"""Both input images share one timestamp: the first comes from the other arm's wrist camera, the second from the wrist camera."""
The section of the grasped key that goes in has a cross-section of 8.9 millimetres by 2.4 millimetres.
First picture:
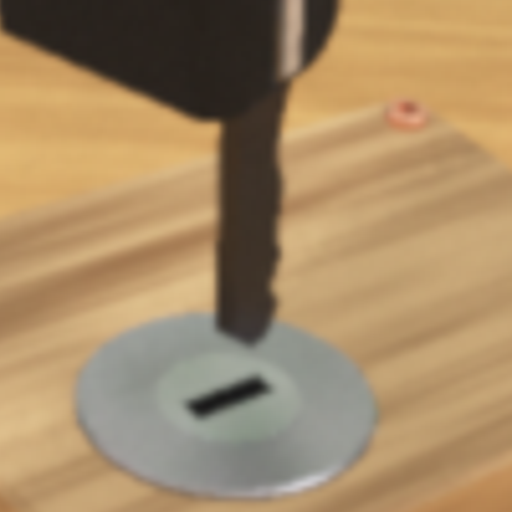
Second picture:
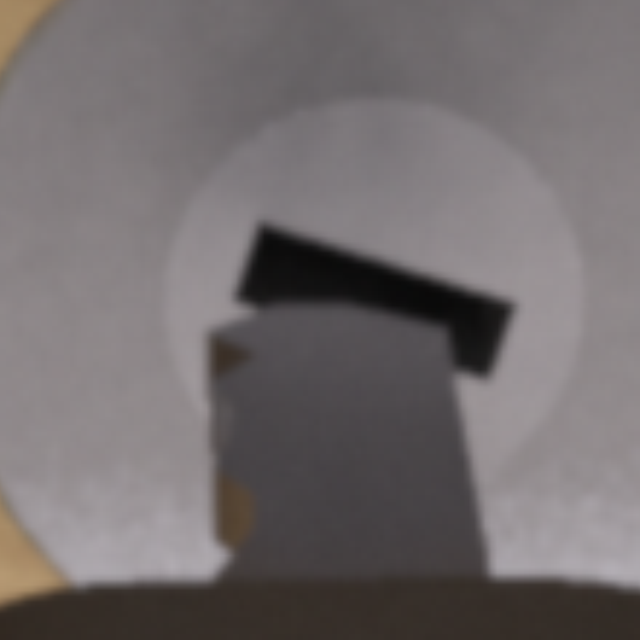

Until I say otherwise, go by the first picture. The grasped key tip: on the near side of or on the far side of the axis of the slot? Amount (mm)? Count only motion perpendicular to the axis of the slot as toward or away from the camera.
1.4 mm to the far side
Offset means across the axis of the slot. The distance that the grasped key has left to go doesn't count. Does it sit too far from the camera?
Yes.
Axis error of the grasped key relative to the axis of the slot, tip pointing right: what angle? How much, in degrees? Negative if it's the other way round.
0
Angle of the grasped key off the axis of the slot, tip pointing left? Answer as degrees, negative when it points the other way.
0
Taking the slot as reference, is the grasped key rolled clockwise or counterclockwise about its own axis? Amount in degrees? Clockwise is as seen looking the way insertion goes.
18° counterclockwise
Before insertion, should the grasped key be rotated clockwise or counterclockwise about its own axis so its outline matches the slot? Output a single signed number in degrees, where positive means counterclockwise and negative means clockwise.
-18
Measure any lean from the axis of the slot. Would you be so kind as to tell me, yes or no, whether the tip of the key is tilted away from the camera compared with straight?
Yes
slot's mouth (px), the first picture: [228, 397]
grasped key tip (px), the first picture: [248, 337]
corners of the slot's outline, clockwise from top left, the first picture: [181, 404], [257, 374], [275, 390], [199, 420]
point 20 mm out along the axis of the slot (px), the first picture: [233, 234]
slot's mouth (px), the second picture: [374, 301]
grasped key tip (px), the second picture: [311, 339]
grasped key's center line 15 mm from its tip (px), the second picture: [321, 475]
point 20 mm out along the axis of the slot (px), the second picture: [378, 489]
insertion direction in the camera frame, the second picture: [0.00, -0.24, 0.97]
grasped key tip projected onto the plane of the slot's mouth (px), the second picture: [312, 282]
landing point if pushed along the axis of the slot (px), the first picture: [246, 390]
